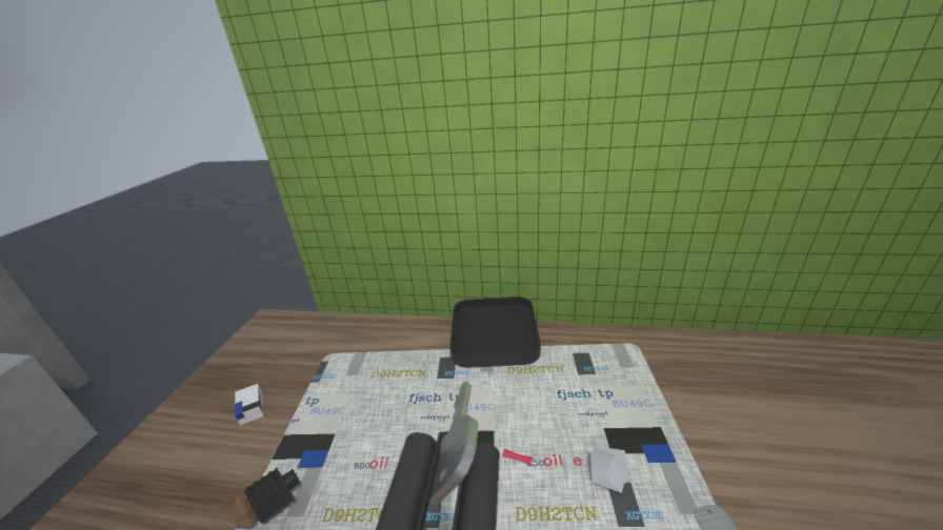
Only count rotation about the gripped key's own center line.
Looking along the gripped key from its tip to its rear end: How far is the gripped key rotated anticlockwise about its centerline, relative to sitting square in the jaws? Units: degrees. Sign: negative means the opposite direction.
29
